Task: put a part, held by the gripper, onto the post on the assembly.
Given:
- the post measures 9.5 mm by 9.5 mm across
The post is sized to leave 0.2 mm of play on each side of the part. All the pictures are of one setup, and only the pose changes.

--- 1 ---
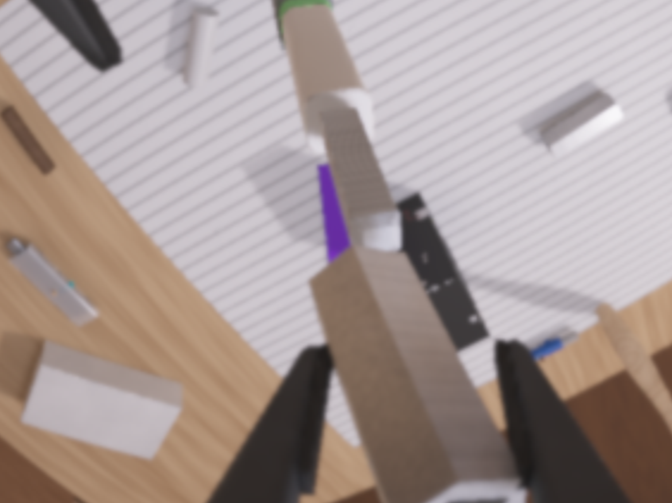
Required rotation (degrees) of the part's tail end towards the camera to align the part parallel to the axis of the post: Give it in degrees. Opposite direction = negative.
1
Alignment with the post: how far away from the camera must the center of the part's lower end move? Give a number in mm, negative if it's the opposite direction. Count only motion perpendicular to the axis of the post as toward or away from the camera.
3

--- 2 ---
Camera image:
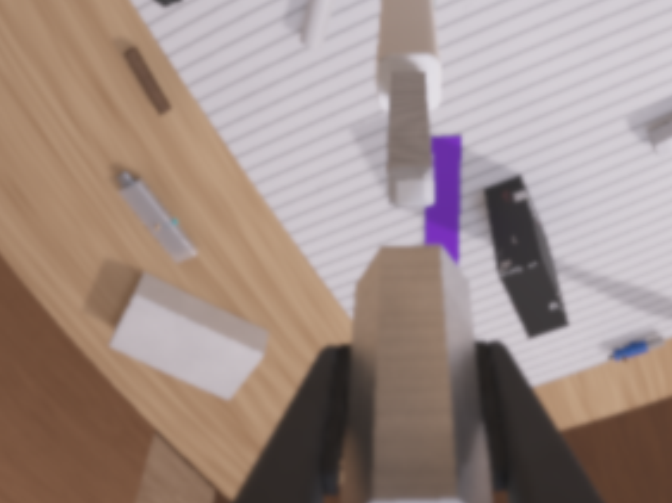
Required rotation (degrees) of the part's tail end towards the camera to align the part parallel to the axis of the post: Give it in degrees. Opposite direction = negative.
0
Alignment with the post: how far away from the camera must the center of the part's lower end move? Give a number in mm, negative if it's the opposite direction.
0

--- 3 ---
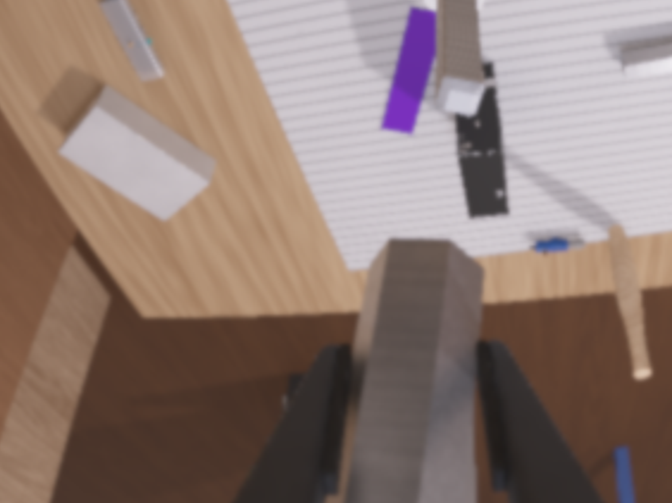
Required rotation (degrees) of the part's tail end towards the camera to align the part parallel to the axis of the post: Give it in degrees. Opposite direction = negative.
6
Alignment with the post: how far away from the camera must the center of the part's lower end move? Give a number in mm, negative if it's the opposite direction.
7
